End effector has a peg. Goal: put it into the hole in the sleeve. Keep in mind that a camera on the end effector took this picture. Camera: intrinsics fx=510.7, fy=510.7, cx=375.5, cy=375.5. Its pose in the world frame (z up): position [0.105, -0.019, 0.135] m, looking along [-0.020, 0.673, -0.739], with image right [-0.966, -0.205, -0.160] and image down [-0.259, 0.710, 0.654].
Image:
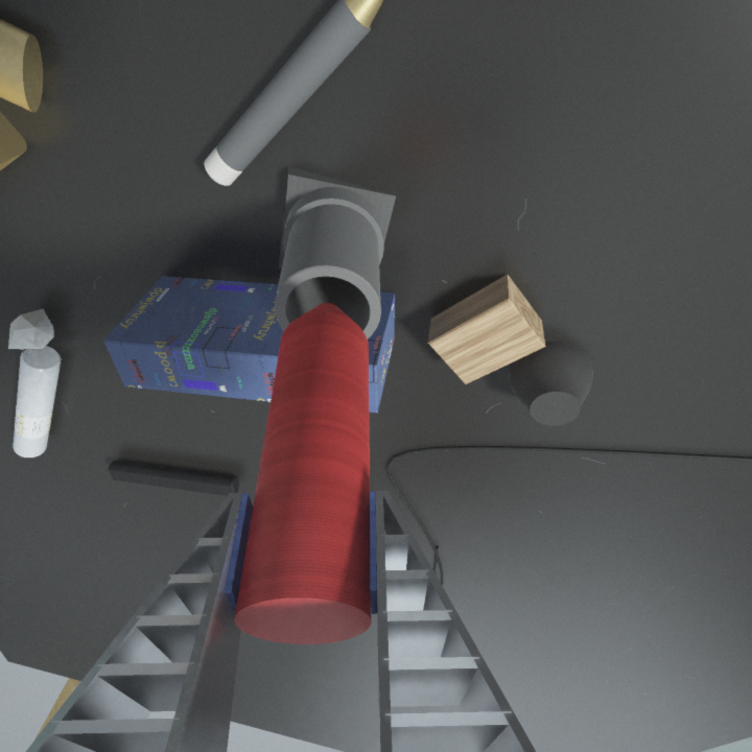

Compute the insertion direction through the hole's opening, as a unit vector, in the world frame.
[0.18, 0.00, -0.98]
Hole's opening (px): (328, 312)
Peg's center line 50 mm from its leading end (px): (316, 451)
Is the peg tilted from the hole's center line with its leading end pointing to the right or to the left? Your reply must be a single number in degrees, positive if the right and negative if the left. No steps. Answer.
0
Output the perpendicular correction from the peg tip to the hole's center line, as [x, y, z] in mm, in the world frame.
[-0.5, 4.4, -0.1]
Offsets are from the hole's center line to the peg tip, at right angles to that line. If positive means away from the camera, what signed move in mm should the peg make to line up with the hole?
+4 mm
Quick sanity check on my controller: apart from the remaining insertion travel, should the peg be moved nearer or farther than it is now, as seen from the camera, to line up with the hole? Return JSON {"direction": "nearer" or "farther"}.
{"direction": "farther"}
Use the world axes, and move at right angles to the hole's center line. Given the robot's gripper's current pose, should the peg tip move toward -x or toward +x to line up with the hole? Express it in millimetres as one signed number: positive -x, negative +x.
0
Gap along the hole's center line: 6 mm
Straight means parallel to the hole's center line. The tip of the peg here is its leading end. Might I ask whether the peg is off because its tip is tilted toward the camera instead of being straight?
Yes
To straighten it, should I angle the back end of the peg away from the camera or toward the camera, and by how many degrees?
Toward the camera, 3 degrees
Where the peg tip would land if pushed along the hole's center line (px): (328, 301)
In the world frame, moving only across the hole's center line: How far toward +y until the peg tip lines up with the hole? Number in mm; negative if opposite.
4
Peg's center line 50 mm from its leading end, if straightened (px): (315, 445)
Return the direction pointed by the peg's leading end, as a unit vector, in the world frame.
[0.19, -0.04, -0.98]
